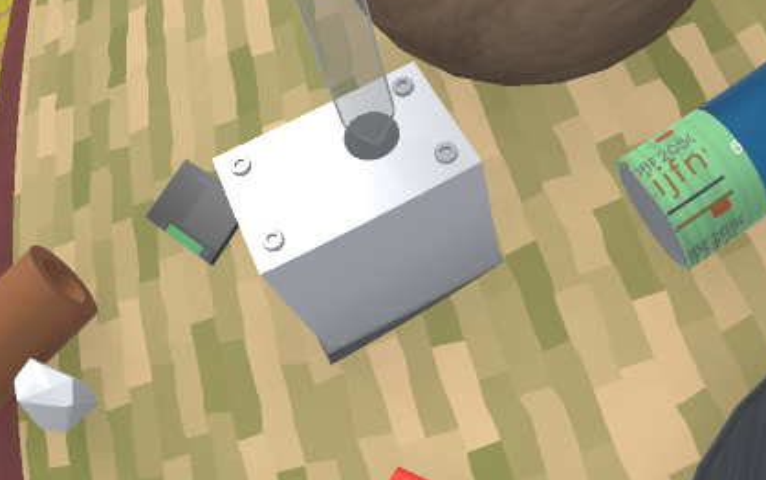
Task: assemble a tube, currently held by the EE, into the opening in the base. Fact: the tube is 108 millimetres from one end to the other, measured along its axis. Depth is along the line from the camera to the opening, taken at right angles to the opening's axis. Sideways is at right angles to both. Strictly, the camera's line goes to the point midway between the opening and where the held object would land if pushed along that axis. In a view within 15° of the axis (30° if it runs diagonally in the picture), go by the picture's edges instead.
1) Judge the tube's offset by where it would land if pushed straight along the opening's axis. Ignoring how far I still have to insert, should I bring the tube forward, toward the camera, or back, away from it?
I should bring it back.

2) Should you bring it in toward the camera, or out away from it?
Out away from it

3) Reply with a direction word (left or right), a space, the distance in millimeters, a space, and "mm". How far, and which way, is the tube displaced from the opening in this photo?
right 1 mm

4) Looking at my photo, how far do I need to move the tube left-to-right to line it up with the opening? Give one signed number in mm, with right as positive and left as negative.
-1 mm

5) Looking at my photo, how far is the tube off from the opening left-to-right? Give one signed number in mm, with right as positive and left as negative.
+1 mm
